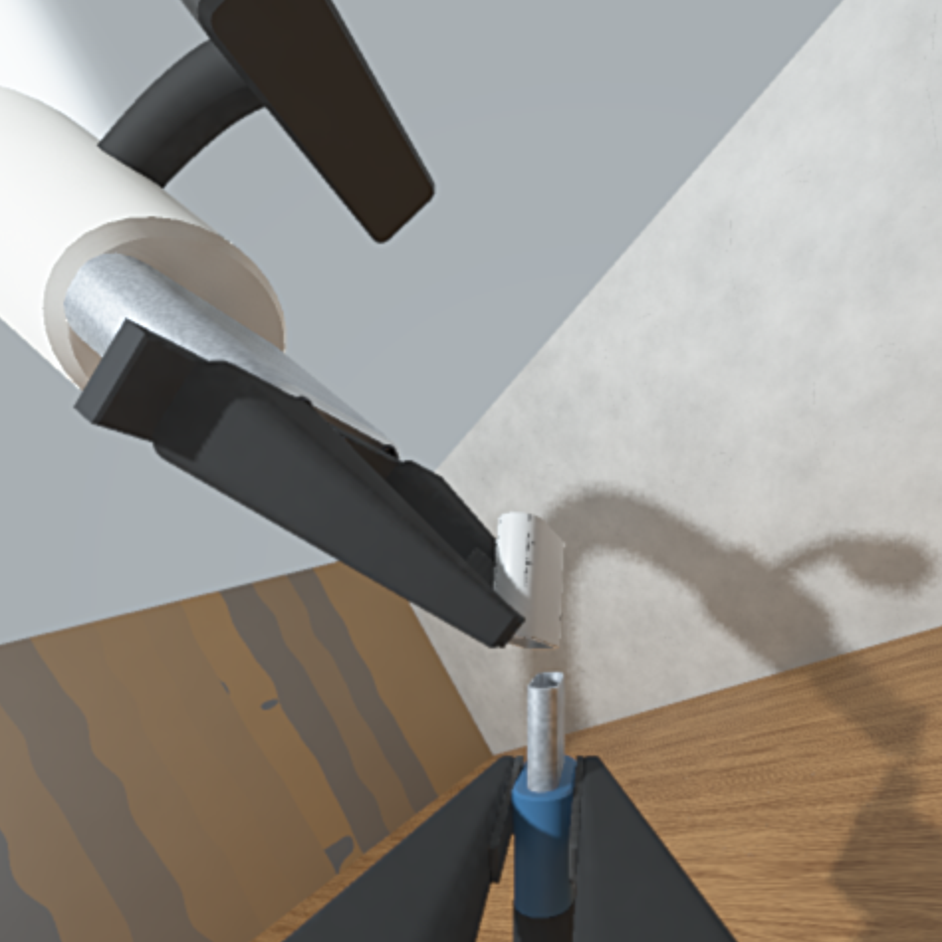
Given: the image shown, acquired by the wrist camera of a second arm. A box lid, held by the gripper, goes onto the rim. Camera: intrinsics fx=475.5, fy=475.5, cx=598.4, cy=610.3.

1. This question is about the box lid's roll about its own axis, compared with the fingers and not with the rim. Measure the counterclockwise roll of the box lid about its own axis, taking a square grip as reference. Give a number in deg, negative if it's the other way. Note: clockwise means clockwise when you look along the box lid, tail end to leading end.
-3

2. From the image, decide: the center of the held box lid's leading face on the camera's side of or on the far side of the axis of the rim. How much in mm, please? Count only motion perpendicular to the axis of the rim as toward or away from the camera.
Hard to tell from this view: somewhere between 0.0 mm and 12.0 mm to the far side. I'd look again from closer, or from another side.

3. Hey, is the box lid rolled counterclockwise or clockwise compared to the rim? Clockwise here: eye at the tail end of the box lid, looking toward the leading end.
Clockwise

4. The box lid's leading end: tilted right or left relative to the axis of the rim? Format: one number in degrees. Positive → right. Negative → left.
-3

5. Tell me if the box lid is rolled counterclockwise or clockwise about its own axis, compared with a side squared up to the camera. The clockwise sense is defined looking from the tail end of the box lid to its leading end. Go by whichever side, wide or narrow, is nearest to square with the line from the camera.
Clockwise

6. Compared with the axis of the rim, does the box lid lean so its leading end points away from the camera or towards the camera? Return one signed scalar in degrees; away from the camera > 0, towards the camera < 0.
-13

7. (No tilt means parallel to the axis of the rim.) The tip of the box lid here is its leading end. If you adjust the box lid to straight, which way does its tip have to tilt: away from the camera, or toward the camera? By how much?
Away from the camera, 13 degrees
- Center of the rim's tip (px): (546, 679)
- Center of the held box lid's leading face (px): (527, 643)
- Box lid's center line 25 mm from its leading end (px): (532, 550)
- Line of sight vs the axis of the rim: 80 degrees
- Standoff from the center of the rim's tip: 8.1 mm
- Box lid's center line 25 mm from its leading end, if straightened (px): (526, 545)
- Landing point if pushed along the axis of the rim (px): (527, 674)
